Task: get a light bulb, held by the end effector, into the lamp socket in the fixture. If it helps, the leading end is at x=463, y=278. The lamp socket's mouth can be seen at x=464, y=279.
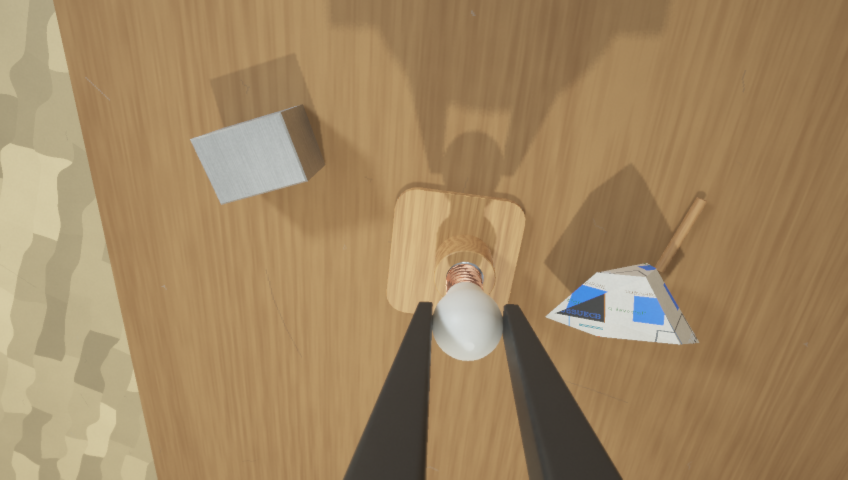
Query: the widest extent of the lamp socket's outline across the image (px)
38
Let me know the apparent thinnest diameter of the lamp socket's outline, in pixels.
33
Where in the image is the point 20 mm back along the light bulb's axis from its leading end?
x=466, y=308
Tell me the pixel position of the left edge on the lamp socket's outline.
x=445, y=280
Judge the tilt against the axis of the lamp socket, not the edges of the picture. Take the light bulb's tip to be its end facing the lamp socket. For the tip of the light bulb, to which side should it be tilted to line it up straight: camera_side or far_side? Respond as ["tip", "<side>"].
["tip", "far_side"]
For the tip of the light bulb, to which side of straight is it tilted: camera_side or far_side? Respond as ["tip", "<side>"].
["tip", "camera_side"]
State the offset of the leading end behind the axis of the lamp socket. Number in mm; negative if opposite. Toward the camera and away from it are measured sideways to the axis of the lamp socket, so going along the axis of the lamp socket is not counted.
-4.1
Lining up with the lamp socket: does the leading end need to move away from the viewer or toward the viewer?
away
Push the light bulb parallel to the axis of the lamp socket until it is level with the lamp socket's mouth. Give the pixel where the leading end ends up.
x=463, y=270
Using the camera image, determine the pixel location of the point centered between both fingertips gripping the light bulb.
x=467, y=315
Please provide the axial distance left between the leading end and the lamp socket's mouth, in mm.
7.5
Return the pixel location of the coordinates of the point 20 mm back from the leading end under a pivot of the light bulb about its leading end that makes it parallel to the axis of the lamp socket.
x=465, y=306
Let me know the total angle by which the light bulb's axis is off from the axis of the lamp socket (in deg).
3
